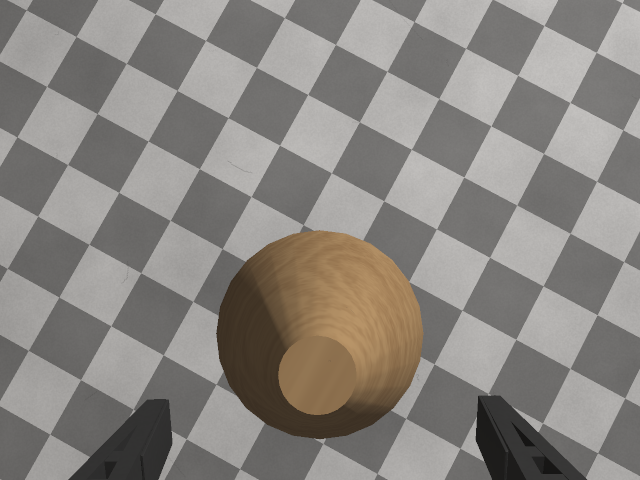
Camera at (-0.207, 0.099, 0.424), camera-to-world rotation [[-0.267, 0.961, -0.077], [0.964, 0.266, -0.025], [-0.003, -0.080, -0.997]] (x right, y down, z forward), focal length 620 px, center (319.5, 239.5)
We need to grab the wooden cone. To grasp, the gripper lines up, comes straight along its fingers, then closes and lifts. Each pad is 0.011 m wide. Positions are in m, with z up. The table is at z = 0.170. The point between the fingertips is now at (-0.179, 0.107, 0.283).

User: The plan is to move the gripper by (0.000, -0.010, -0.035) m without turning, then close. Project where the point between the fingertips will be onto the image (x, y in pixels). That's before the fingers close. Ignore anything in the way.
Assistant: (288, 381)

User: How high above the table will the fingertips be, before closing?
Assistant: 0.078 m

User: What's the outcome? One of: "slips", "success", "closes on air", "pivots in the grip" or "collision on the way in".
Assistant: success
